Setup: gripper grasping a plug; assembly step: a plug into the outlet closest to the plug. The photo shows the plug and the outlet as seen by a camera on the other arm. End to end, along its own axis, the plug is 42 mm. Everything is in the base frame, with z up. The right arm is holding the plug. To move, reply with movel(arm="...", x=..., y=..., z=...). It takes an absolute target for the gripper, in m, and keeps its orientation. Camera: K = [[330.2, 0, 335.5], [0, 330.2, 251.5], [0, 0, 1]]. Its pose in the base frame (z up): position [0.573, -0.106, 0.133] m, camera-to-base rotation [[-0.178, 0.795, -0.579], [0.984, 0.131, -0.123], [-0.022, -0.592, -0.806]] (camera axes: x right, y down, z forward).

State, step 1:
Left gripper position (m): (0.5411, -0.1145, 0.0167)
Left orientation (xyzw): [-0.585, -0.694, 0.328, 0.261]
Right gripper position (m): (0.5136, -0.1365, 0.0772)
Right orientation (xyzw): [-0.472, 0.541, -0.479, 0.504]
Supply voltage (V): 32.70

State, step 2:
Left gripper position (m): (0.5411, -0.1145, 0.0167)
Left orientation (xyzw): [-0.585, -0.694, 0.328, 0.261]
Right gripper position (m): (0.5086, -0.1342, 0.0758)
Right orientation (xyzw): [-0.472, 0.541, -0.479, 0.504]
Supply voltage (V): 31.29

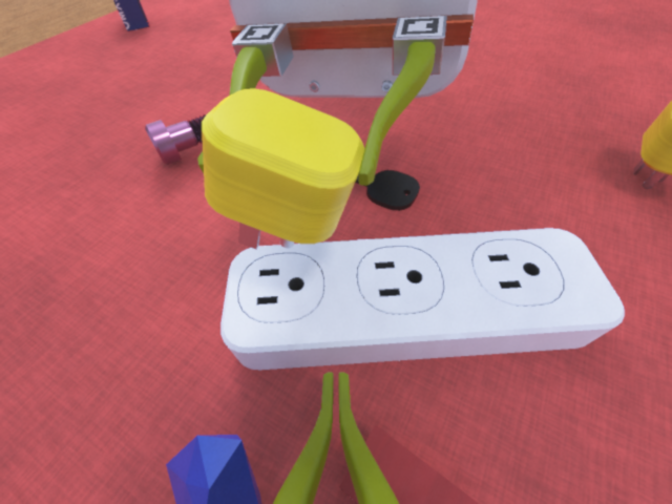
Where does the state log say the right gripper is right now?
(0.5086, -0.1342, 0.0758)
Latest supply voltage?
31.29 V
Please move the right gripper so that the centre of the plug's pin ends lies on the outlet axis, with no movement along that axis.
movel(arm="right", x=0.5121, y=-0.1335, z=0.0758)
